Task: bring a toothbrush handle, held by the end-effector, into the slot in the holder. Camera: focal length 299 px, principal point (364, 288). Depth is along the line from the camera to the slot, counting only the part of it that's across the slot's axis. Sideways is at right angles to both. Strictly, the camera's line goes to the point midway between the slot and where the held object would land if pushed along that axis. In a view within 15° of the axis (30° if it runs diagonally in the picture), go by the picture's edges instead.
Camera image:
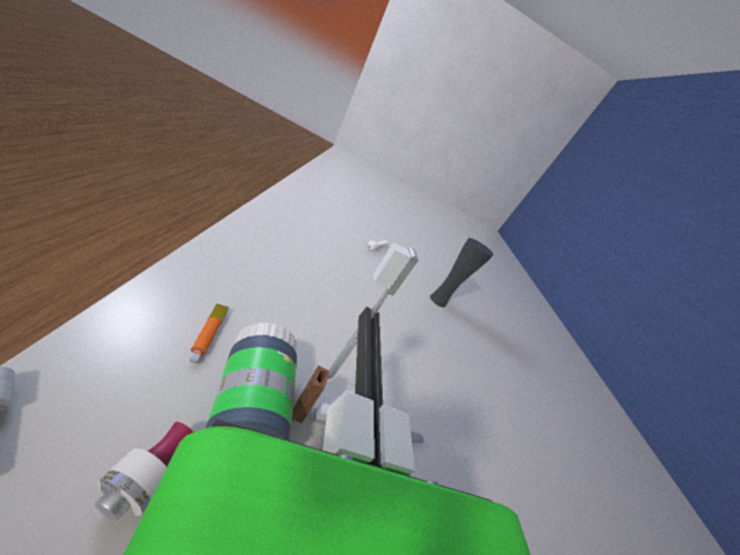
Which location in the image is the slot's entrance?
(321, 376)

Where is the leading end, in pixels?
(329, 375)

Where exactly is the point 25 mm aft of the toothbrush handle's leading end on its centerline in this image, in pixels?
(346, 351)

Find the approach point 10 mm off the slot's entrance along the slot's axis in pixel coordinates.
(326, 368)

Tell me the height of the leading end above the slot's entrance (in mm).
12

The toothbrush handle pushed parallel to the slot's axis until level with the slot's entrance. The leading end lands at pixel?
(322, 386)

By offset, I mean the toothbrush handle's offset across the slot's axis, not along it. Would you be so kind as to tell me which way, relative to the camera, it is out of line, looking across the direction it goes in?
Toward the camera

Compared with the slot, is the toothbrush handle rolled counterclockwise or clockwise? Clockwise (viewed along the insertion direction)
counterclockwise

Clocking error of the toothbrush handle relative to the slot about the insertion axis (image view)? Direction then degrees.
CCW 11 deg

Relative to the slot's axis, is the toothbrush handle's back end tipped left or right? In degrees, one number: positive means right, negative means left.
+1

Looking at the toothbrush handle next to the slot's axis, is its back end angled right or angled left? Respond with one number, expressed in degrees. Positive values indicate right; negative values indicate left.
+1

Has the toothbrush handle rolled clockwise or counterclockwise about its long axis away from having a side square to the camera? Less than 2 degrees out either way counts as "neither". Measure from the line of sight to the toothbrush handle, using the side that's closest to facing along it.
counterclockwise

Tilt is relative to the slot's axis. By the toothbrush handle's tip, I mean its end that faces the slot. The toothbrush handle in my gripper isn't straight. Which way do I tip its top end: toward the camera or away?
Toward the camera.

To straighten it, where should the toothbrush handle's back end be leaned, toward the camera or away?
It should be leaned toward the camera.
